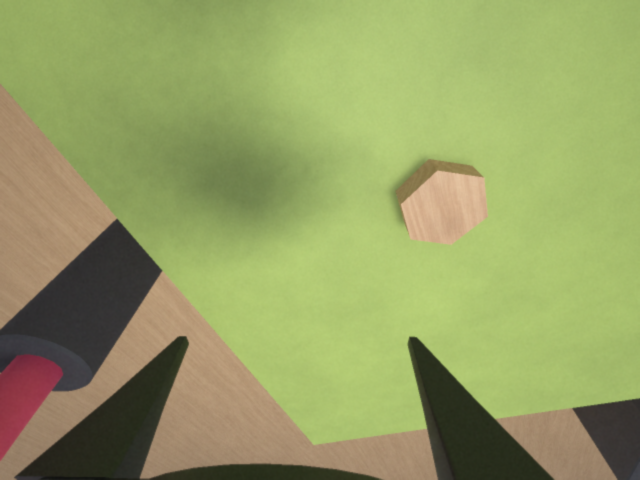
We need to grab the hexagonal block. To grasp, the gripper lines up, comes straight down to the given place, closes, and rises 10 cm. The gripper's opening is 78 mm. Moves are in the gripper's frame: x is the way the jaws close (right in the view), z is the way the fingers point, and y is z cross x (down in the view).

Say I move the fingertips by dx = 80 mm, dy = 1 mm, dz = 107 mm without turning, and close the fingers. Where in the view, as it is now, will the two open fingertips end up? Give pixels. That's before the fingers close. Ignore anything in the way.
(373, 198) and (497, 198)

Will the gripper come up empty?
No
